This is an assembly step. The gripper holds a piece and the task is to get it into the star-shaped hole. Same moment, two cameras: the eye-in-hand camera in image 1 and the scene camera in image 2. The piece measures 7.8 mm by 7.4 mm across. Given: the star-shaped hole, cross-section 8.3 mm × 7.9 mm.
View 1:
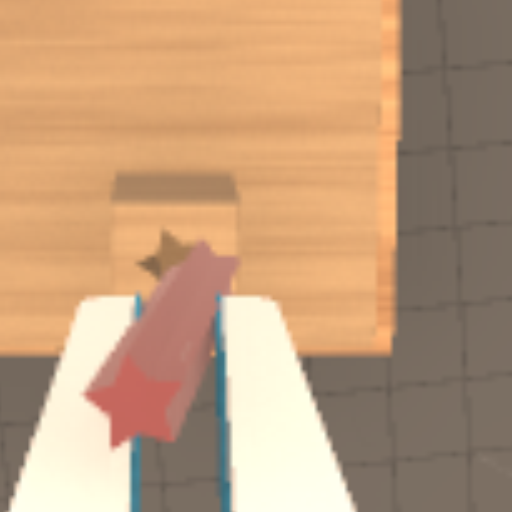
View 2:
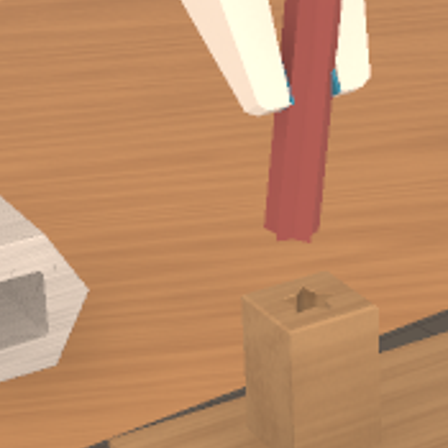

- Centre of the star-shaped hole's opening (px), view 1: (175, 265)
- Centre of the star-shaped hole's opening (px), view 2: (309, 299)
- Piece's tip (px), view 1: (207, 274)

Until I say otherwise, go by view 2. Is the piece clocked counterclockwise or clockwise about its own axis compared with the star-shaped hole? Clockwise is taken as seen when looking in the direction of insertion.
Clockwise

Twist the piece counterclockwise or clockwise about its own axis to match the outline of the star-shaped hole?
Counterclockwise

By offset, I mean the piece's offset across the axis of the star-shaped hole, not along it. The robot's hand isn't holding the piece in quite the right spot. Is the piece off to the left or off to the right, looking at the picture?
It's off to the left.

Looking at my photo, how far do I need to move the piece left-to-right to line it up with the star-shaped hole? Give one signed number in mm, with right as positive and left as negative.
+2.1 mm
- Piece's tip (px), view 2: (292, 233)
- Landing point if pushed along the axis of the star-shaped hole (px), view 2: (295, 309)
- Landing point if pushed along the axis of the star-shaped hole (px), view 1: (204, 251)
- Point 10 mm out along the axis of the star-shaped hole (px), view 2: (306, 236)

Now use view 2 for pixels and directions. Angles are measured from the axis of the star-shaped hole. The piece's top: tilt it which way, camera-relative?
Toward the camera.

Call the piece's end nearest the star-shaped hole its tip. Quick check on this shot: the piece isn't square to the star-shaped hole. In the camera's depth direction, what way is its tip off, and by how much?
Toward the camera, 4°
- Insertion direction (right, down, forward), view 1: [0.00, -0.14, 0.99]
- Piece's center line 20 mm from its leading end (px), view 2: (305, 98)
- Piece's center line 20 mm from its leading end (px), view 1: (182, 318)

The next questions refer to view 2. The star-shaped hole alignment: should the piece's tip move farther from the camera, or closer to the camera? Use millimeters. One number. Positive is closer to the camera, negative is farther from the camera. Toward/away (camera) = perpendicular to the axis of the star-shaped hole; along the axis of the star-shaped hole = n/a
-2.9

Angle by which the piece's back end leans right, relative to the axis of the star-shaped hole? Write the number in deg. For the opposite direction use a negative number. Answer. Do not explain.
+7

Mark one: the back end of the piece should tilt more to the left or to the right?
left
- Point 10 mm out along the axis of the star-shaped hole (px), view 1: (176, 284)

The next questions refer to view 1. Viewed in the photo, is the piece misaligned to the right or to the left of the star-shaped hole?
Right

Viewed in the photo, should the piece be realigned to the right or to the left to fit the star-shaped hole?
Left
